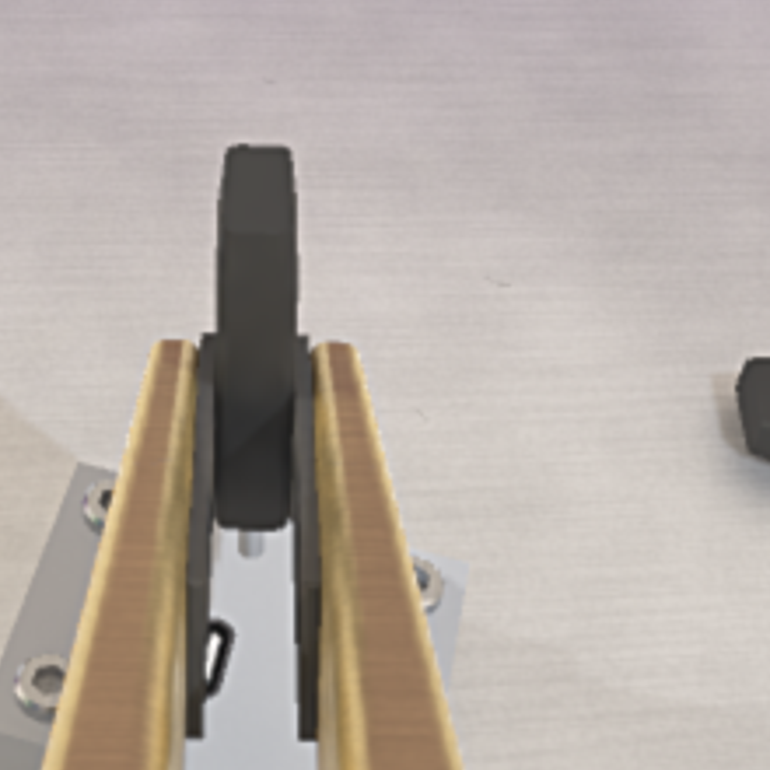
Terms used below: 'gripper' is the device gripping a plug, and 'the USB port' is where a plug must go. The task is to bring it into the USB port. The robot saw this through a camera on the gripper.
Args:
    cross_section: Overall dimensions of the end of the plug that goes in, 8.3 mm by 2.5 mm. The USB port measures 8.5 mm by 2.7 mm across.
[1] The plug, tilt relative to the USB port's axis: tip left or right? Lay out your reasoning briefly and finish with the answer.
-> Tip at (251, 527)
30 mm back along its center line: (256, 295)
If it were straight, that would be at (294, 305)
The difference has a component of 40.0 px left
At about 11.58 px/mm, that's 40.0 / 11.58 = 3.5 mm
Its top leans asin(3.5 / 30) = 7° that way, so its tip points right
Answer: right
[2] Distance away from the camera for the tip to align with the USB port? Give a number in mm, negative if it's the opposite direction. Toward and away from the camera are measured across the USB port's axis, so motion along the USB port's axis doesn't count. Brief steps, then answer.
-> Tip at (251, 527), USB port at (209, 658)
Gap along the axis ≈ 11.0 mm
Pushed straight in, it lands at (237, 597)
Its miss has a component of 65.2 px away from the camera
Scale that way ≈ 8.34 px/mm
Offset = 65.2 / 8.34 = 7.8 mm
Answer: -7.8
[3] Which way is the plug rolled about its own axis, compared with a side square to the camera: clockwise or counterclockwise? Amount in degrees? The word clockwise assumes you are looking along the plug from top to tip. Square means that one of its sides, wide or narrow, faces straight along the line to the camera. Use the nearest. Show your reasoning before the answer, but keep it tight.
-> Across its tip, its midline runs from (238, 527) to (264, 527)
Square to the camera, that would run from (238, 526) to (264, 527)
So it's rolled about 0°
Answer: 0°
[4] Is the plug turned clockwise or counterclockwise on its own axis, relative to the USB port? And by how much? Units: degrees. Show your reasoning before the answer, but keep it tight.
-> Across its tip, its midline runs from (238, 527) to (264, 527)
Matched to the USB port, that would run from (238, 524) to (264, 529)
So it's rolled about 12° counterclockwise
Answer: counterclockwise, 12°
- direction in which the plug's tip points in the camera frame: [-0.01, 0.78, 0.63]
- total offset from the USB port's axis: 8.0 mm
